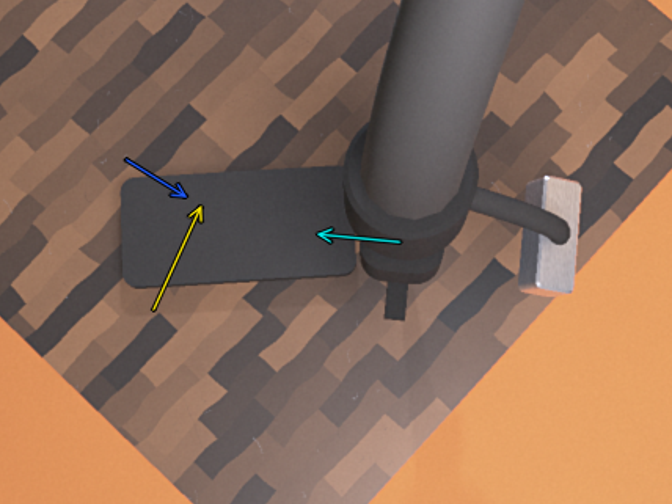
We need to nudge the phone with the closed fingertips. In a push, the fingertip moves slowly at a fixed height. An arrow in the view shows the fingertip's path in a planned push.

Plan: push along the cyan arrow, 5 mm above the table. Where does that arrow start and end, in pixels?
From [399, 242] to [318, 234]

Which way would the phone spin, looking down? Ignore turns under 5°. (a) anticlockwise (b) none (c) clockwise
b
